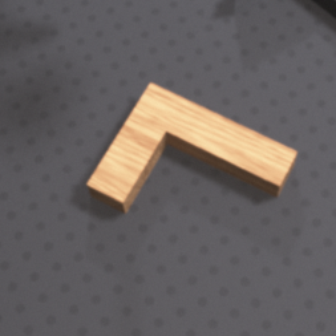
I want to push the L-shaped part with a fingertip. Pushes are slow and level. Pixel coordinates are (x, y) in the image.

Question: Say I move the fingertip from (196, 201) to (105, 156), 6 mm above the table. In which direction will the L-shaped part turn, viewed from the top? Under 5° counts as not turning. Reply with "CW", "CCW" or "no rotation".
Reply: CW
